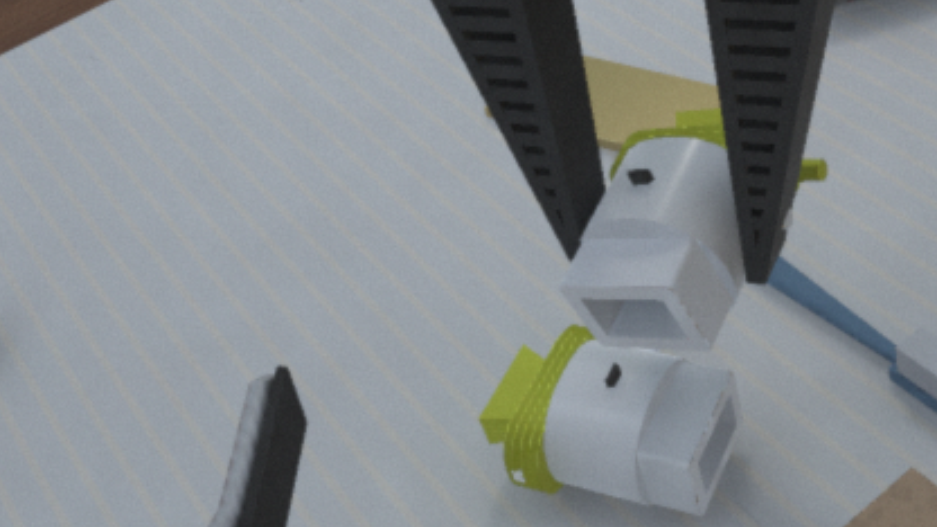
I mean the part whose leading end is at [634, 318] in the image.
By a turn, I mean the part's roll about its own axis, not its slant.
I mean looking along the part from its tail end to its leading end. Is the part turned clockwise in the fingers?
Yes
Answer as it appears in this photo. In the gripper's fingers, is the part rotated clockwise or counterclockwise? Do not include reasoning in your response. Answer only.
Counterclockwise
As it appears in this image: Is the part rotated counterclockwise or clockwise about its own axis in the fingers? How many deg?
14.5° counterclockwise
